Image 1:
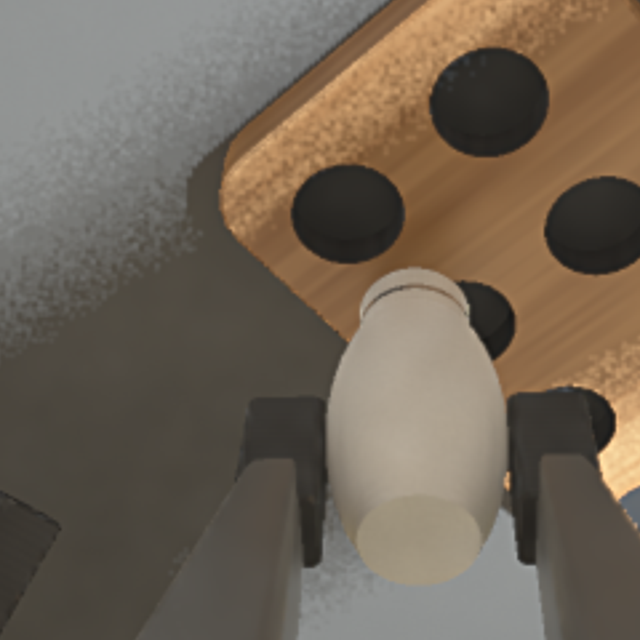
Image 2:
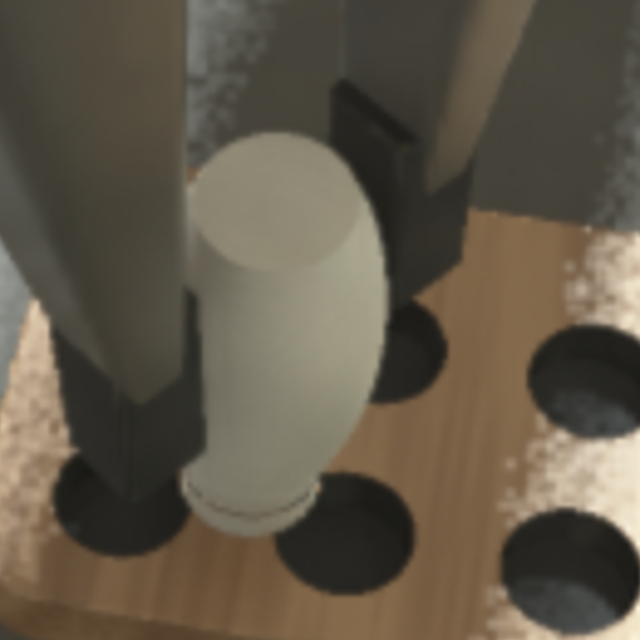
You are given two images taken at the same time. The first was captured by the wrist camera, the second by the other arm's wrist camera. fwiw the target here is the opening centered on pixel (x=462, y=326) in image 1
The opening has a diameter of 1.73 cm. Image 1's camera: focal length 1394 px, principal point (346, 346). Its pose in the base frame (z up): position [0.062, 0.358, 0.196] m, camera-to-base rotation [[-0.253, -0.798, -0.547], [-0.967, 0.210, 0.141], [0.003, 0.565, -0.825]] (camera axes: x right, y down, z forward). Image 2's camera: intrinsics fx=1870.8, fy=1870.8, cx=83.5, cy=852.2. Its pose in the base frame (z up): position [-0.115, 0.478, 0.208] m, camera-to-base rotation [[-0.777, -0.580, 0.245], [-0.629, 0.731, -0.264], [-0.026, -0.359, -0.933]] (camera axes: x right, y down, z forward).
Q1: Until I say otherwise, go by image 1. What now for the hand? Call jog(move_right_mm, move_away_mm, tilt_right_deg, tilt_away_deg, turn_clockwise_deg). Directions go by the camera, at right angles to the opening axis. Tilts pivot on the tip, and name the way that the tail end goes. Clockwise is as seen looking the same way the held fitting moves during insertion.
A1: jog(7.1, 9.8, 2, -1, 0)
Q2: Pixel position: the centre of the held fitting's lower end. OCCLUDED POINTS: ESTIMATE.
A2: (414, 311)
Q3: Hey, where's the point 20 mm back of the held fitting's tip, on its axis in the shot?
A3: (415, 393)
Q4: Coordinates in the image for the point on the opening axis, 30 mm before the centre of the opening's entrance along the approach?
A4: (477, 444)
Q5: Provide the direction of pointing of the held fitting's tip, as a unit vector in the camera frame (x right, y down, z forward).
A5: [0.03, -0.59, 0.81]
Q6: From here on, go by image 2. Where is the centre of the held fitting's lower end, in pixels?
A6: (249, 477)
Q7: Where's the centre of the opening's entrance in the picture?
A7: (344, 532)
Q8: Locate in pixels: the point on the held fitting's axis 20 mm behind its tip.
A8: (258, 381)
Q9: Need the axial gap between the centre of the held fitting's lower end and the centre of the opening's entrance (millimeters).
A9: 9.1
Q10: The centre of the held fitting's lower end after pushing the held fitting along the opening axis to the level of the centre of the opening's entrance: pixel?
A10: (245, 518)
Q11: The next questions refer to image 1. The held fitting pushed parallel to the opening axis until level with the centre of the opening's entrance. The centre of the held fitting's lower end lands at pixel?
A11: (411, 279)
